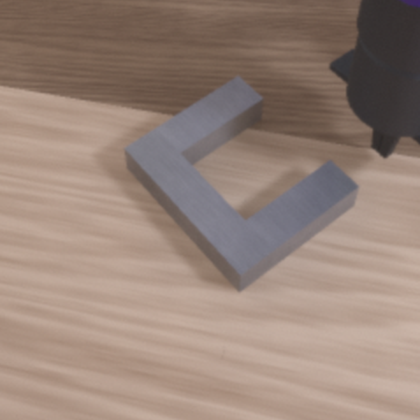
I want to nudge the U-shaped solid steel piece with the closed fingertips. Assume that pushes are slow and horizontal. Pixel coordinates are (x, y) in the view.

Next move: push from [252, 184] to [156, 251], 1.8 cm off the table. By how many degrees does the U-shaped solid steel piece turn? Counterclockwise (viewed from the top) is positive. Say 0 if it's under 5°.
-13
